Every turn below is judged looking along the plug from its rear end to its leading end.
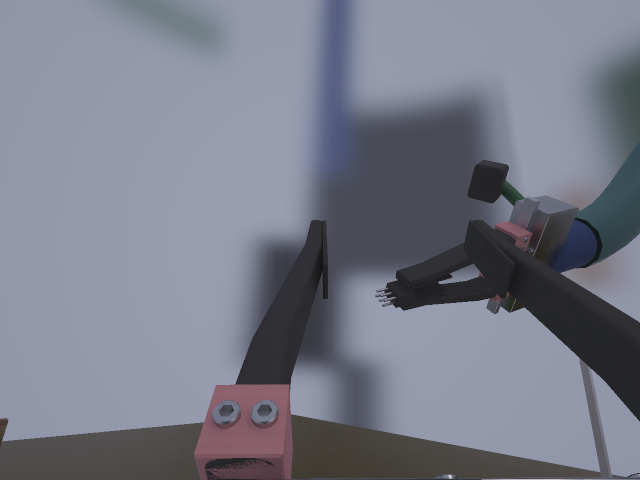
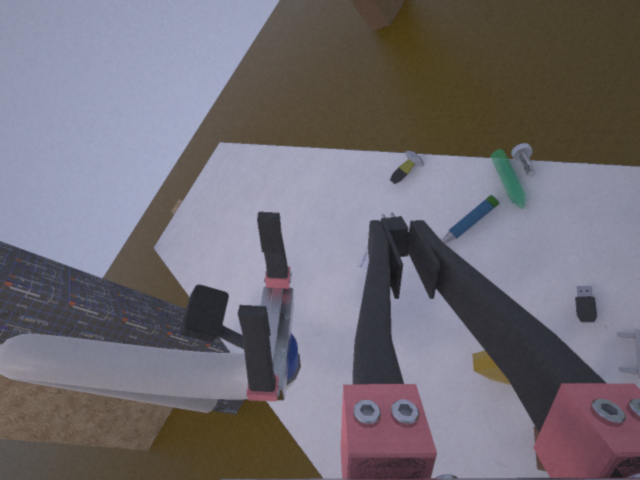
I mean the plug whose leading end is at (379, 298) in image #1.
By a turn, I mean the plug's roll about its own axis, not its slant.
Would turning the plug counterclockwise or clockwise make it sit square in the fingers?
clockwise
